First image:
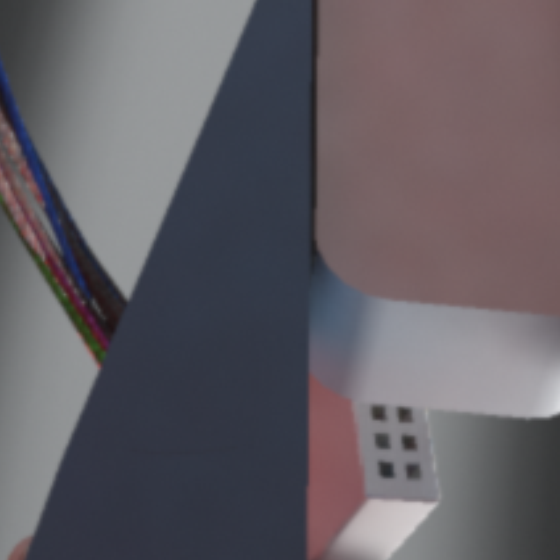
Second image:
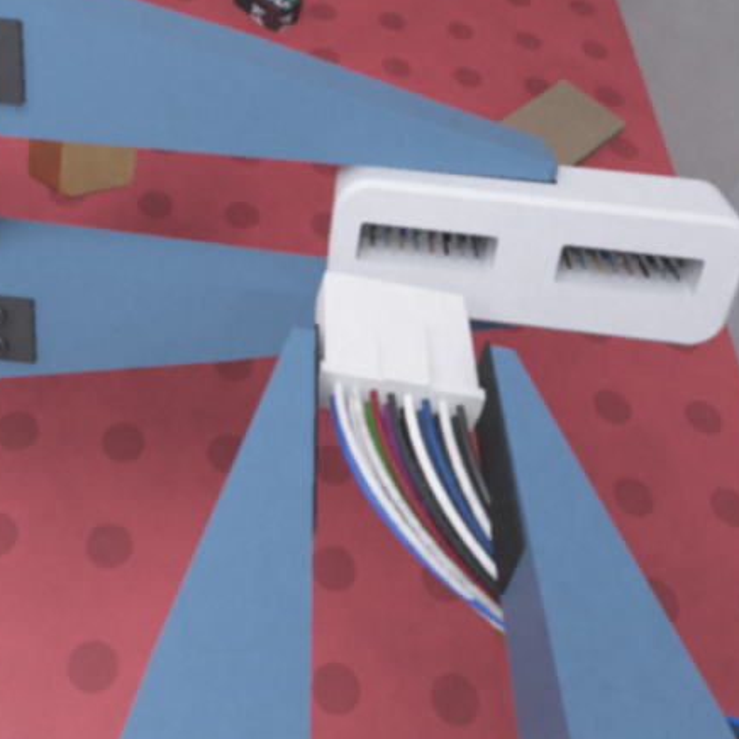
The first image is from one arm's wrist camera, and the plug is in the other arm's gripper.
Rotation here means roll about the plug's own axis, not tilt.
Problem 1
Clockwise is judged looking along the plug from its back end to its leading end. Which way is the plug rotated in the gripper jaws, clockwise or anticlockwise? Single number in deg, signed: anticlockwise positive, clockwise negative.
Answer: -6
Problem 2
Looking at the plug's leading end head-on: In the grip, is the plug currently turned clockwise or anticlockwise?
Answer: Anticlockwise
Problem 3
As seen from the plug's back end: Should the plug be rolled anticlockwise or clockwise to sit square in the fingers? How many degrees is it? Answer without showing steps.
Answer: Anticlockwise, 6 deg
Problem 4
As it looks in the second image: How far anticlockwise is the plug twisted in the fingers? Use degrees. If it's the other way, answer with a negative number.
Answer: -6
